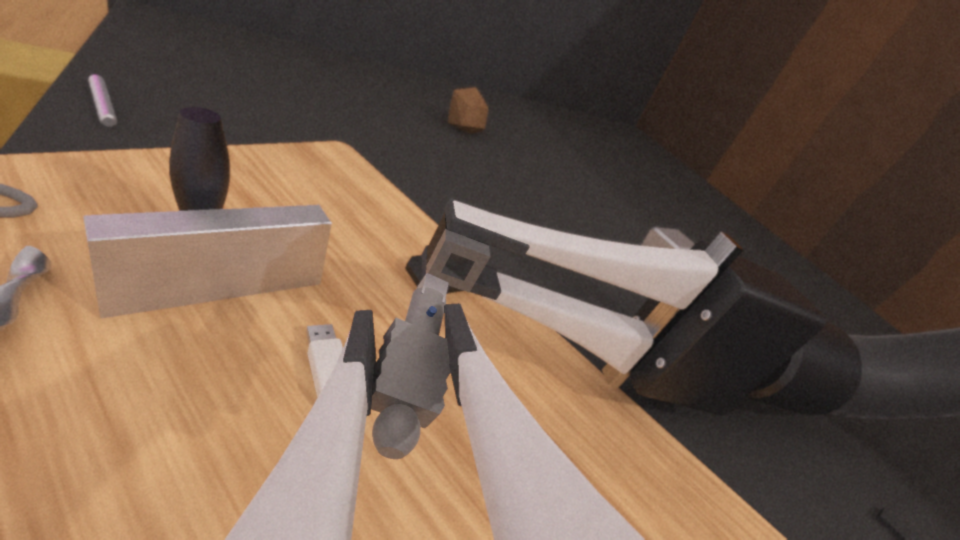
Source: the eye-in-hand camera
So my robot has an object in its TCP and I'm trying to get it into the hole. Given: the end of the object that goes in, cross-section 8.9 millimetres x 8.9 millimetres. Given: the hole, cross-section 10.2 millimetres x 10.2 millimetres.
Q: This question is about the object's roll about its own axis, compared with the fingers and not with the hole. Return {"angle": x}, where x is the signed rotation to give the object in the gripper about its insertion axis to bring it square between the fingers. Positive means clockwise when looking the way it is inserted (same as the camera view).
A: {"angle": -25}
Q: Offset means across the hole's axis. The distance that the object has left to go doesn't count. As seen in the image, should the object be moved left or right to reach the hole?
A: Right
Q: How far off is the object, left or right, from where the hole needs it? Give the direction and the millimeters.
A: 9.7 mm left
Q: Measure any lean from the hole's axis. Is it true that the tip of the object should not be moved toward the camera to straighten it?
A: Yes
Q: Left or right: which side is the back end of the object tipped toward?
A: Left
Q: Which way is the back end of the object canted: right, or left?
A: It's canted left.
